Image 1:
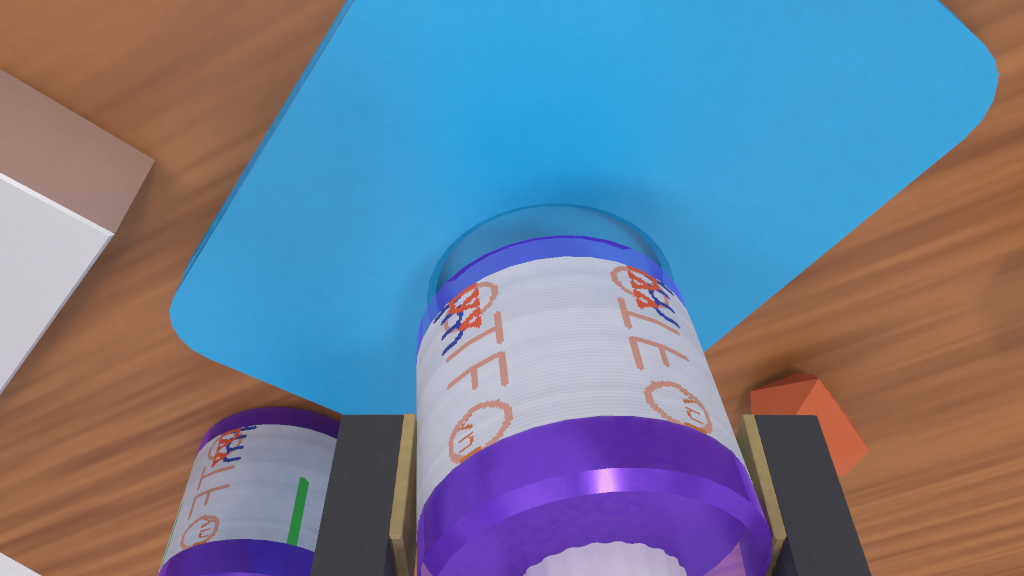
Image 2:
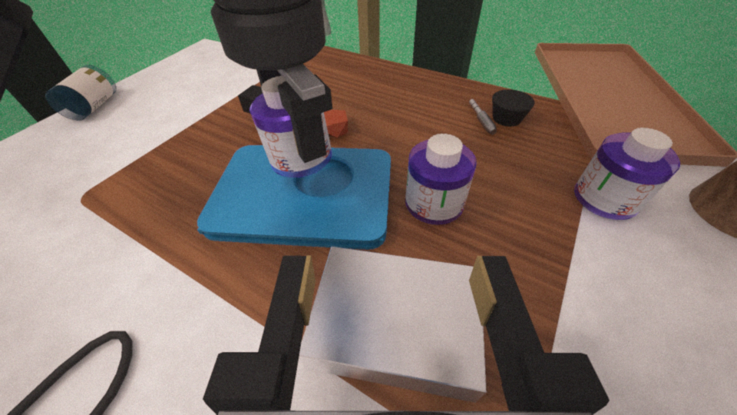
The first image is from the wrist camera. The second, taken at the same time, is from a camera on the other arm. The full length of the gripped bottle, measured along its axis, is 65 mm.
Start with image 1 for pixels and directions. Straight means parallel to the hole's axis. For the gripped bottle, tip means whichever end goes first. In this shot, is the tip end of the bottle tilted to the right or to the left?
It's tilted to the left.

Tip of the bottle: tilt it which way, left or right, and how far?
4.0° to the right

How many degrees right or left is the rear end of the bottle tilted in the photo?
4.0° right.

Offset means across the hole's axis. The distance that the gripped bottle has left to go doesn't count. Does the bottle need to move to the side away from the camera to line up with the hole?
Yes

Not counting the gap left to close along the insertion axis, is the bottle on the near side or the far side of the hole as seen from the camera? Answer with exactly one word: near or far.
near

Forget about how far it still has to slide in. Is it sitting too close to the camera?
Yes
